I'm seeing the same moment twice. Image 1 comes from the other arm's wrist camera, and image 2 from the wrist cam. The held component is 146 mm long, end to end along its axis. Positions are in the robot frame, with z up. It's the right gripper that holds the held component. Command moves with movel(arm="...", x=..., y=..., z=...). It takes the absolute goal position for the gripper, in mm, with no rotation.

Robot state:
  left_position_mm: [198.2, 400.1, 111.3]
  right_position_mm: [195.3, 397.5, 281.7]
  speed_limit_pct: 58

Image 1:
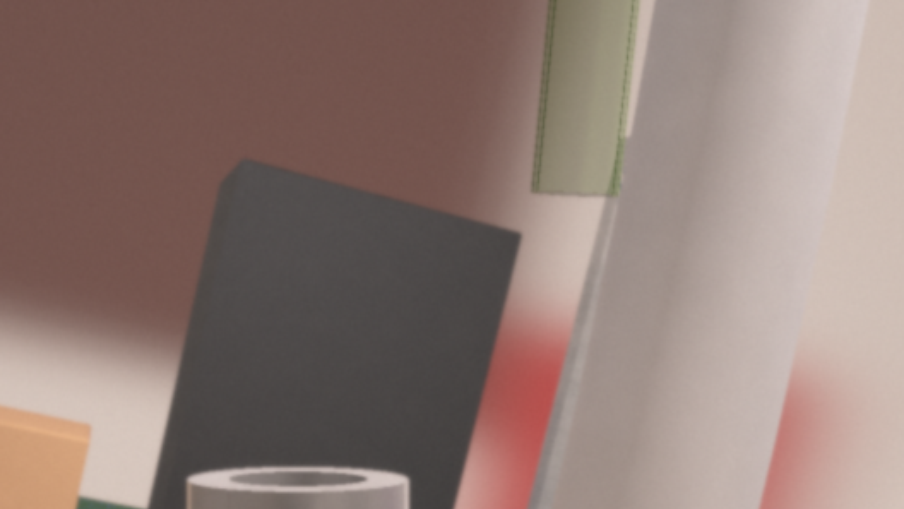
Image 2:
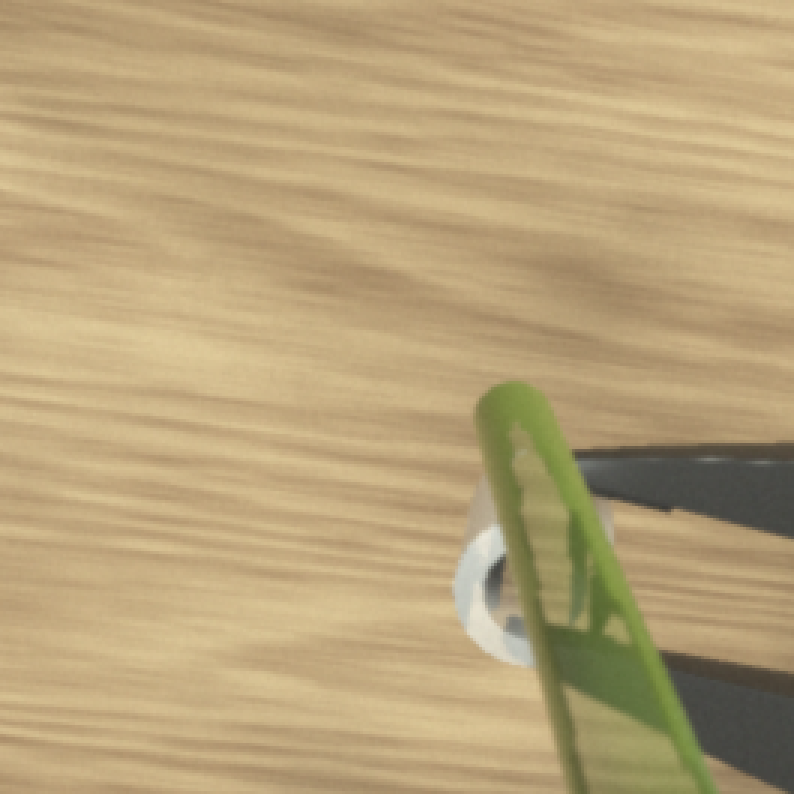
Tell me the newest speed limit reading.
58%

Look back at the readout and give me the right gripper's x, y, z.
[195.3, 397.5, 281.7]
